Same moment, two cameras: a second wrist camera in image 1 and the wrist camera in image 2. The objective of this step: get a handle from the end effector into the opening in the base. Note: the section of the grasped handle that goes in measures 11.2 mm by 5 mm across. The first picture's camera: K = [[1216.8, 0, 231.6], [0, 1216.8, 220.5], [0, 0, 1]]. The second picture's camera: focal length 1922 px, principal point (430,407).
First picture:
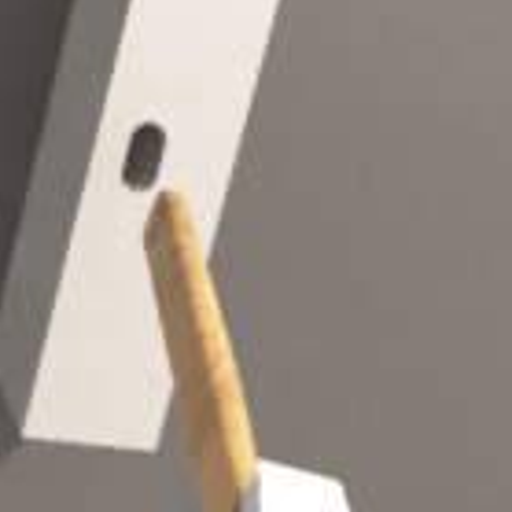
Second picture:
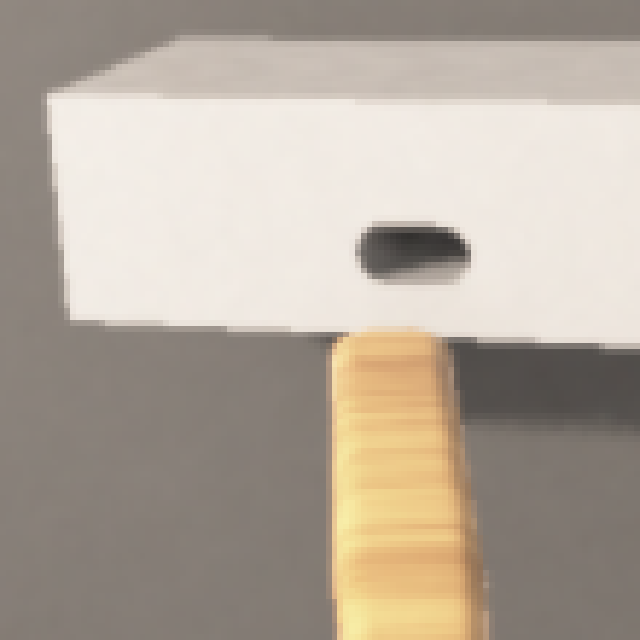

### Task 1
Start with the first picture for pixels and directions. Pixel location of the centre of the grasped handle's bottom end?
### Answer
(161,207)
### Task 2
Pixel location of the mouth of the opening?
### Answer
(143,157)
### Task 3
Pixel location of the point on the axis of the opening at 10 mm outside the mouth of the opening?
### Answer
(160,170)
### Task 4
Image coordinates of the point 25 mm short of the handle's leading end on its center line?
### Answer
(183,297)
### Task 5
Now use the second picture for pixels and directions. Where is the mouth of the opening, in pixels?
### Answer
(413,255)
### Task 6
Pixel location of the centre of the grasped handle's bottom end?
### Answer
(390,342)
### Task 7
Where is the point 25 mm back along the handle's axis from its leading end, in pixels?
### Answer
(399,450)
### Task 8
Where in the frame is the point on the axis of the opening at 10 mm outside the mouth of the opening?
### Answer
(387,280)
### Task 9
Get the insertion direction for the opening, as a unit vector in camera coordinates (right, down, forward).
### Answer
[0.25, -0.33, 0.91]
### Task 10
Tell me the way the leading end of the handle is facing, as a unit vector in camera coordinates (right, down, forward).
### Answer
[-0.05, -0.40, 0.91]
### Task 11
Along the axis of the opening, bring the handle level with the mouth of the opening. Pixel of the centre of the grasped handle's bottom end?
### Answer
(446,279)
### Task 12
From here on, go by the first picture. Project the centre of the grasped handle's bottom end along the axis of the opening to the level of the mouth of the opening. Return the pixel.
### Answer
(125,174)
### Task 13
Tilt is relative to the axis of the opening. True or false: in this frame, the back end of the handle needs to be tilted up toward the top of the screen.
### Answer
True
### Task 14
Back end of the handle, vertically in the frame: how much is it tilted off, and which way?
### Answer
15°, down
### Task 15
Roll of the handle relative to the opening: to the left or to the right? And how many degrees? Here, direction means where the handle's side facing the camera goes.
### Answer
1 degree right
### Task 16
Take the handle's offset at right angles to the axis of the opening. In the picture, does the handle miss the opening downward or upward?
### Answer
It misses downward in the picture.
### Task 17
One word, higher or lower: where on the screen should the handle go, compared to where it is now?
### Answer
higher
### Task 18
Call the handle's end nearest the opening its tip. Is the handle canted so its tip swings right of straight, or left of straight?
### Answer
Right
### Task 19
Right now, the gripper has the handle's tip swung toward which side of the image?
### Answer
Right
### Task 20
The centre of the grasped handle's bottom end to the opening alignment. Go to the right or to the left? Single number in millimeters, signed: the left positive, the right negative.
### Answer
-4
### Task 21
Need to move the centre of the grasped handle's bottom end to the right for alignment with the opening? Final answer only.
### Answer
Yes
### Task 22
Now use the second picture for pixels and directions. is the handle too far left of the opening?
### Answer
no
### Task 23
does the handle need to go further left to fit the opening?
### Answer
yes
